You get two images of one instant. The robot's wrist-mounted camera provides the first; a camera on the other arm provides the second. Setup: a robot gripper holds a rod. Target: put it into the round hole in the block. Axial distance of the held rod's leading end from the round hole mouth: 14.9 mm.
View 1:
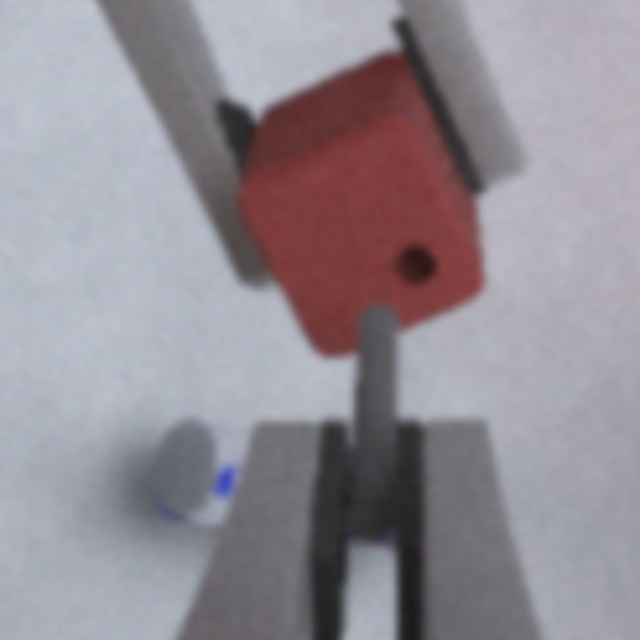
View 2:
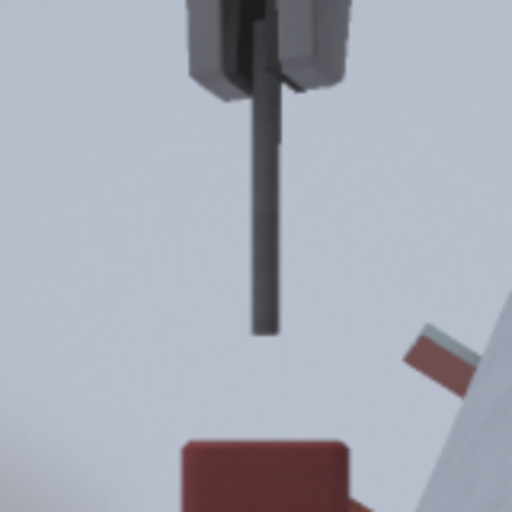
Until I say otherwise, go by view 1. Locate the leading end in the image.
(379, 323)

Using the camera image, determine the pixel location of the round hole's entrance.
(414, 266)

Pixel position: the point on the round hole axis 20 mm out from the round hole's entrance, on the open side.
(414, 332)

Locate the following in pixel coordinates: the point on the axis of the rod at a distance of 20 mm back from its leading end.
(376, 400)

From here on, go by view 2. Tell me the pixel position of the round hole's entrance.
(238, 443)

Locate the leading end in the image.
(265, 333)

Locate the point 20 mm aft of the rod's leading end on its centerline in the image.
(265, 190)

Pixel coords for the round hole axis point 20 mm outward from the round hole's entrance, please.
(238, 297)

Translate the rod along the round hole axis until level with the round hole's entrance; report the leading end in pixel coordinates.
(265, 443)

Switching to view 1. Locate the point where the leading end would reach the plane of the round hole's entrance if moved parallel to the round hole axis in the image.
(381, 274)

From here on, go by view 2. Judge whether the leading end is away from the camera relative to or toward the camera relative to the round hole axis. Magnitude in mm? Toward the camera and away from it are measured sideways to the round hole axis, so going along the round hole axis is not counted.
0.8 mm toward

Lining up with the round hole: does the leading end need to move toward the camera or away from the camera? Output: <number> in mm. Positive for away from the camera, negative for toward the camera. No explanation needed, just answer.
0.8

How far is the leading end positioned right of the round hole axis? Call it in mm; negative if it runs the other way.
3.6

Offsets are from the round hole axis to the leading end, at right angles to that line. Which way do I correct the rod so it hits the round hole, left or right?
left

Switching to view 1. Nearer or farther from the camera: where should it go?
nearer

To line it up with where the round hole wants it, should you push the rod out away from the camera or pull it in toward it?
Pull in
